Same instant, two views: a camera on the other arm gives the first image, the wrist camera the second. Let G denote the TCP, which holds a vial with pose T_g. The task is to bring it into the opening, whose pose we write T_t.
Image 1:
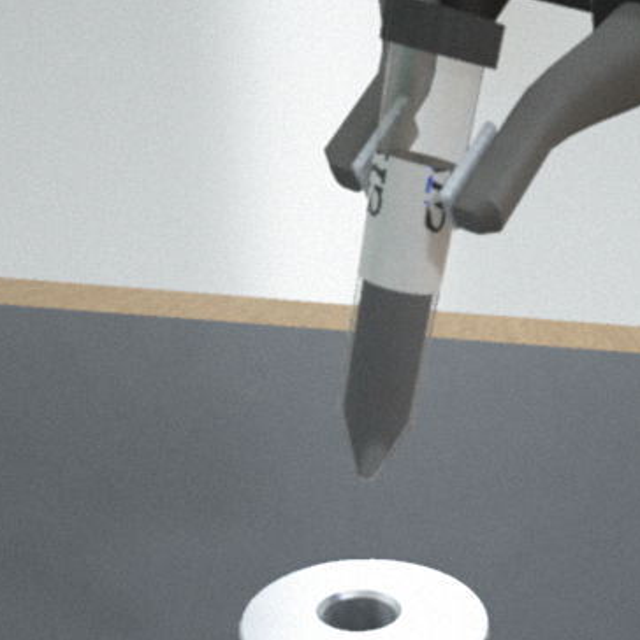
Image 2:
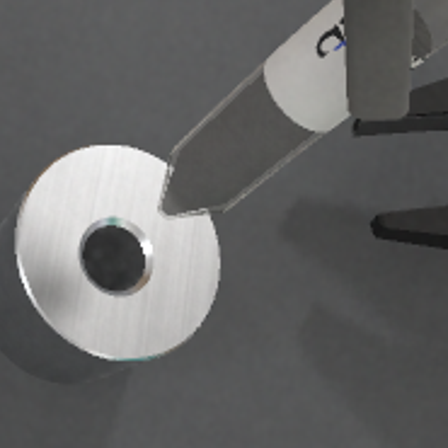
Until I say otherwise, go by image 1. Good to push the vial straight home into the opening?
Not yet. Swing the vial's rear end 8° left and 7° away from the camera, pivoting on its tip. Move the vial 0.9 mm left and 1.9 mm toward the camera. Then push it straight in.
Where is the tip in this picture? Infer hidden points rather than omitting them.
[365, 477]
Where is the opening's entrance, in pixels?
[359, 609]
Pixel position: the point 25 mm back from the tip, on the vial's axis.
[387, 346]
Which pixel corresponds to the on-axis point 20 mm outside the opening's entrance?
[359, 514]
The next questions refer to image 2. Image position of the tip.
[165, 210]
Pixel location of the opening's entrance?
[117, 256]
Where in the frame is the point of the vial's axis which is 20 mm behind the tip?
[233, 150]
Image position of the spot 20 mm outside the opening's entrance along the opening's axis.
[160, 225]
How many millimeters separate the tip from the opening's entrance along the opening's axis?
26.4 mm
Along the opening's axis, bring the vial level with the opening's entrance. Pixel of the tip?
[107, 253]
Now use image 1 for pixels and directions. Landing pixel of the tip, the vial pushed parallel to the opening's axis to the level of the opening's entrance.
[364, 604]
